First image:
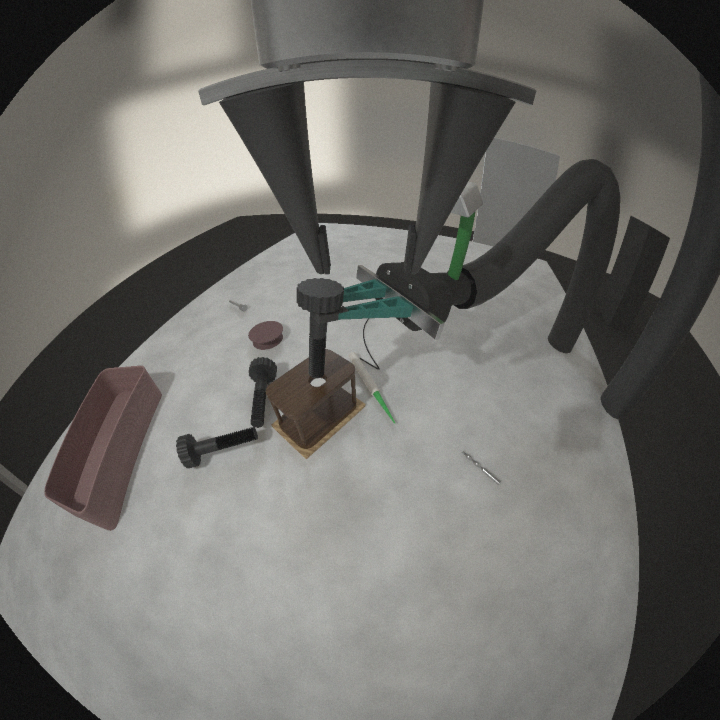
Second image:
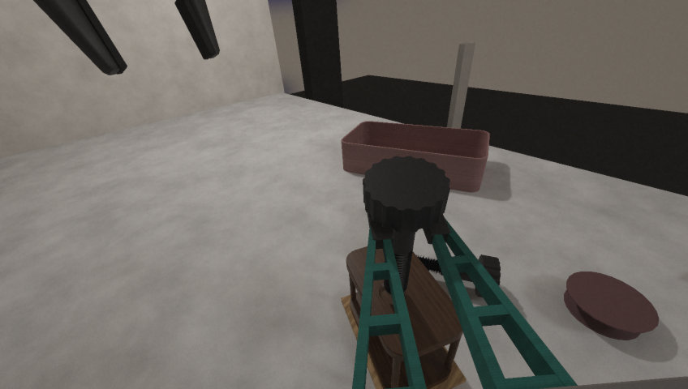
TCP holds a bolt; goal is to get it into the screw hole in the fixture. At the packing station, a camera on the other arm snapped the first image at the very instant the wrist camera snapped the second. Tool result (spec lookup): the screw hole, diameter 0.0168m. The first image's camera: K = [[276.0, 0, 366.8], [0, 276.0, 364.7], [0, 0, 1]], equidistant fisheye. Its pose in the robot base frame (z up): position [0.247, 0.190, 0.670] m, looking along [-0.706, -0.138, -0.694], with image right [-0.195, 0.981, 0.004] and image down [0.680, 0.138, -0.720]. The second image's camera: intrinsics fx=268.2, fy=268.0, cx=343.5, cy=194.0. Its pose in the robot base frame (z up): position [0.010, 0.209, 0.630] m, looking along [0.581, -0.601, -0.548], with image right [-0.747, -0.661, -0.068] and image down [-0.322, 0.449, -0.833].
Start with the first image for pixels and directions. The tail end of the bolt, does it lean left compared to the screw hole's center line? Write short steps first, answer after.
Tip at (316, 373)
50 mm back along its center line: (318, 331)
If it were straight, that would be at (309, 333)
The difference has a component of 8.6 px right
At about 1.13 px/mm, that's 8.6 / 1.13 = 7.6 mm
Its tail end leans asin(7.6 / 50) = 9° that way, so its tip points left
So: No
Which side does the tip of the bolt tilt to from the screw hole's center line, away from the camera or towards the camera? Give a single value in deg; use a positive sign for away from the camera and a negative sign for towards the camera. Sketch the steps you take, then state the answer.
Tip at (316, 373)
50 mm back along its center line: (318, 331)
If it were straight, that would be at (309, 333)
The difference has a component of 1.0 px away from the camera
At about 0.67 px/mm, that's 1.0 / 0.67 = 1.5 mm
Its tail end leans asin(1.5 / 50) = 2° that way, so its tip points towards the camera
So: -2
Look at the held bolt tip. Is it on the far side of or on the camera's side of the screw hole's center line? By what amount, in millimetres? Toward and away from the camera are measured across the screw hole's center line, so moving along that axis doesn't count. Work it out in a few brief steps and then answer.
The first image: tip at (316, 373), screw hole at (317, 379)
The second image: tip at (395, 285), screw hole at (392, 292)
Let g be the gap along the axis, d the offset away from the first image's camera, and s the offset to the right in the first image
s ≈ -0.1 mm
In the first image it looks 6.3 mm out along the axis: 0.69 g + 0.72 d = 6.3
In the second image it looks 1.5 mm across the axis (right is positive): 1.0 d - 0.08 s = 1.5
Solving: g = 7.6 mm, d = 1.5 mm
So: Far side, 1.5 mm
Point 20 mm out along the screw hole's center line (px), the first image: (315, 365)
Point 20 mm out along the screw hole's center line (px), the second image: (393, 273)
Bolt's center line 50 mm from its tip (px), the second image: (399, 239)
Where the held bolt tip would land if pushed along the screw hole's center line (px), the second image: (394, 292)
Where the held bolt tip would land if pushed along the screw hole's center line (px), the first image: (317, 378)
